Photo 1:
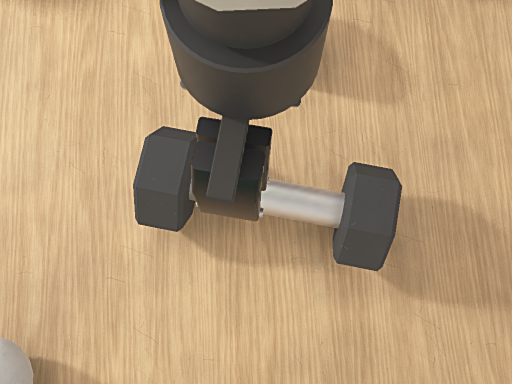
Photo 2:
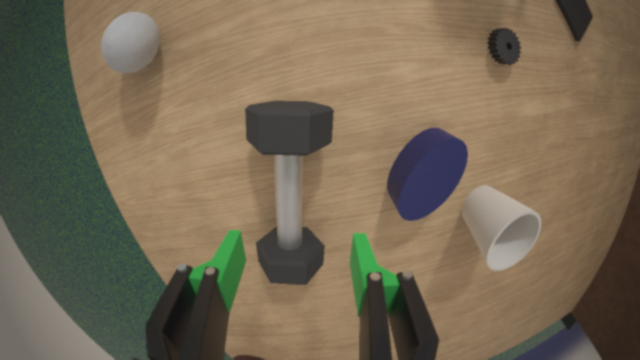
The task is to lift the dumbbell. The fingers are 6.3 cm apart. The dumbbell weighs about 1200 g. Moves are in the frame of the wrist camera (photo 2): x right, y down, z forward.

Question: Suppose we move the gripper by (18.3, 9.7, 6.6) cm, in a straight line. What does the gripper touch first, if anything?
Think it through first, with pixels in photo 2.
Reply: Path of the gripper's tip: (296, 248) to (477, 307)
Height above the table: 11.3 cm to 9.7 cm
Nothing is in the way.
Answer: Nothing

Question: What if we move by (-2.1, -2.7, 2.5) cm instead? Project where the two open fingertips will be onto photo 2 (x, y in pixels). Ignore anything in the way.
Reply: (225, 198) and (315, 200)

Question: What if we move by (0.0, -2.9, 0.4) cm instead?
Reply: (244, 197) and (351, 199)

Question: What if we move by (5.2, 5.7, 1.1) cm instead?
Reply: (330, 321) and (417, 314)

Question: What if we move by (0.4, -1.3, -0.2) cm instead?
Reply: (248, 225) and (359, 227)

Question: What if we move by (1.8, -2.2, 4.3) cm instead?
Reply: (283, 203) and (368, 204)

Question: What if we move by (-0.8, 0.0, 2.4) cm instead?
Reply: (243, 237) and (335, 239)

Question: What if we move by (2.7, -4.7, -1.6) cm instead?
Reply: (284, 163) and (407, 166)

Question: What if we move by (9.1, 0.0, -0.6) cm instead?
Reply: (401, 249) and (486, 241)
